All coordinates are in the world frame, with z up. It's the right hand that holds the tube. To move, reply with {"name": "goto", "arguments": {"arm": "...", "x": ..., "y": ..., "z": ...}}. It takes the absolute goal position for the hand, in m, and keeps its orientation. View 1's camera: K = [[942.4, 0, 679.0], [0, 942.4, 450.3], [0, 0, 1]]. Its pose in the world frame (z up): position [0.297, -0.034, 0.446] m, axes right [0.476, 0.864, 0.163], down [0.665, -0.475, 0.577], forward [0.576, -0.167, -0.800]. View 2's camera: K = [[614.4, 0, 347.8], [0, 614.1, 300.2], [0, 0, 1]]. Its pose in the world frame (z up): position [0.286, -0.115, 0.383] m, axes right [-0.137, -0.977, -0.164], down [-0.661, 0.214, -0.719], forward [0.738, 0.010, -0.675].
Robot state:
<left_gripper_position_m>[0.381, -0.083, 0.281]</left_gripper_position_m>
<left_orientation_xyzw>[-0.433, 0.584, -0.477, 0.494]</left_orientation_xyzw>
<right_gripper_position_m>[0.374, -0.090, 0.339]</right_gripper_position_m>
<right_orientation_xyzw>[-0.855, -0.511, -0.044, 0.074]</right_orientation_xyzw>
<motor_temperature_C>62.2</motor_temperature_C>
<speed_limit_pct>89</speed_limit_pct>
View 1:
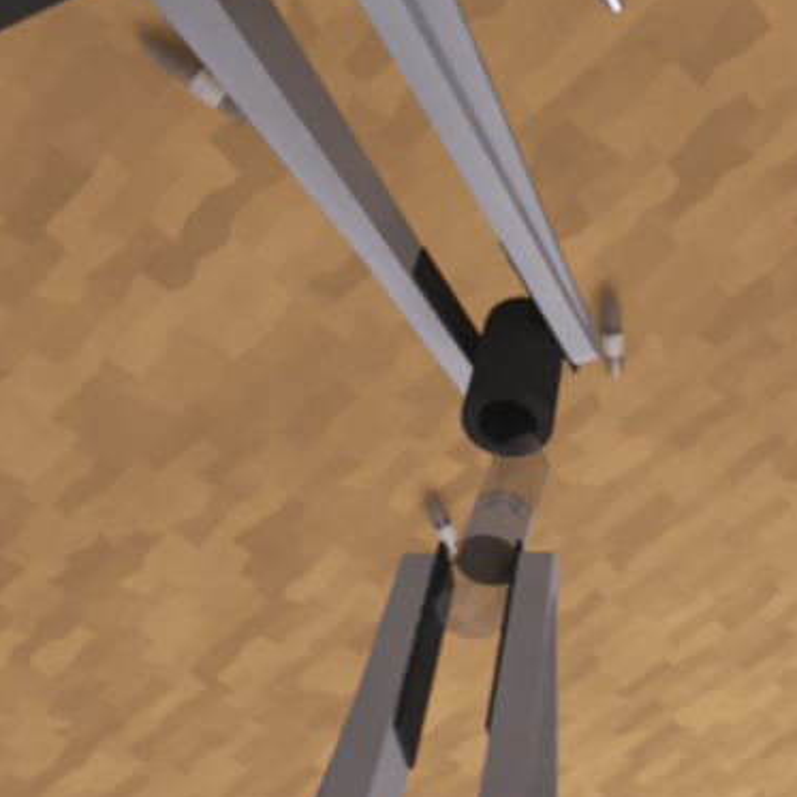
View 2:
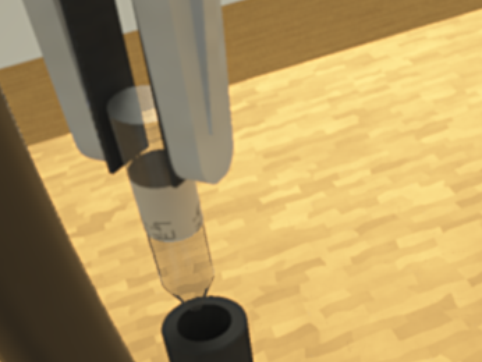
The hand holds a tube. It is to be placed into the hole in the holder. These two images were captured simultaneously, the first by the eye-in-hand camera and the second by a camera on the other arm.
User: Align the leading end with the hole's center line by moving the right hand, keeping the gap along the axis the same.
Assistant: {"name": "goto", "arguments": {"arm": "right", "x": 0.369, "y": -0.092, "z": 0.339}}
